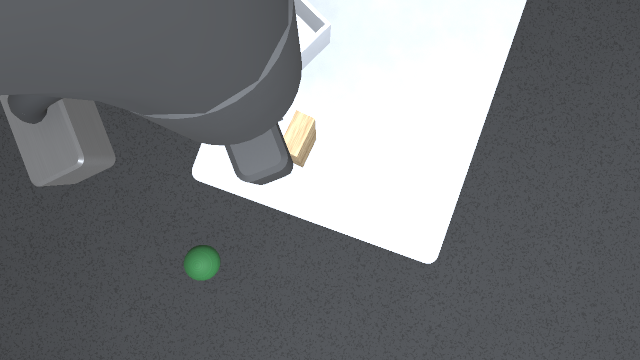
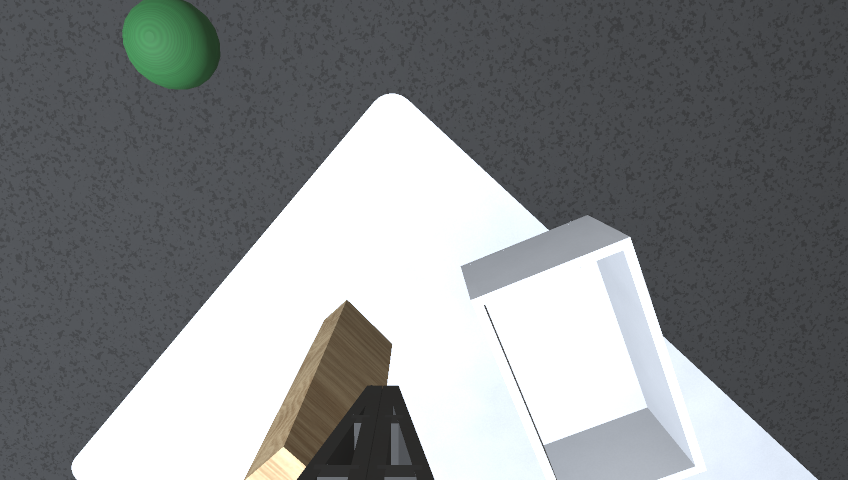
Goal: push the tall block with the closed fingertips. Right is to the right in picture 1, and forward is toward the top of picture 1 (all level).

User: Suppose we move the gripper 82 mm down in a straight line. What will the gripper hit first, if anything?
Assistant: The tall block
